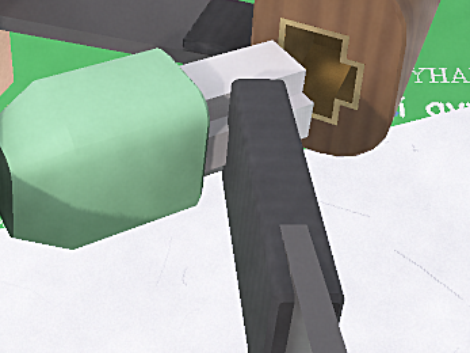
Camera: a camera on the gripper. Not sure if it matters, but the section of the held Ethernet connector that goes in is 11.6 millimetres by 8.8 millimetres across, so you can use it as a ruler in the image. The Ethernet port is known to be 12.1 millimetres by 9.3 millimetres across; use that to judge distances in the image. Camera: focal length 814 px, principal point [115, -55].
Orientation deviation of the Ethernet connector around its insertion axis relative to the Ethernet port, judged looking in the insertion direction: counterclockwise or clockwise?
clockwise

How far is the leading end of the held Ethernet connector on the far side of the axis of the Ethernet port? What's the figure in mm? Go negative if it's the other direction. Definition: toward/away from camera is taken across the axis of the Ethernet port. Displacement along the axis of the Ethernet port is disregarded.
1.8

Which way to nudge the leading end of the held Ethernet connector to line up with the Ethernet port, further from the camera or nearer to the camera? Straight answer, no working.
nearer

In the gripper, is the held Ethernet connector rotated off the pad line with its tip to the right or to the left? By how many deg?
64° right

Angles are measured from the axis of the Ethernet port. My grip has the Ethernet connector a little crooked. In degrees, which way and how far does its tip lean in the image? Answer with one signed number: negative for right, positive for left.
-33°

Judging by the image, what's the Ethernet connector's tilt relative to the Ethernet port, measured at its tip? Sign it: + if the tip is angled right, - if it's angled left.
33°
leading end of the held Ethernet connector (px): [284, 92]
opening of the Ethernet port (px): [309, 72]
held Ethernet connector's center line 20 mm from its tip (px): [140, 137]
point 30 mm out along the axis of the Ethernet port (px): [213, 237]
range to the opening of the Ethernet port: 10.6 cm
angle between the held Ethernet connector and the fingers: 64°
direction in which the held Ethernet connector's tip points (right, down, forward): [0.90, -0.18, 0.40]
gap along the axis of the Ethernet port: 3.9 mm
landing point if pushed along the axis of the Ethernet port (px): [294, 75]
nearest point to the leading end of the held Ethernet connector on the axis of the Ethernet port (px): [299, 88]
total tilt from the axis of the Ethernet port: 35°
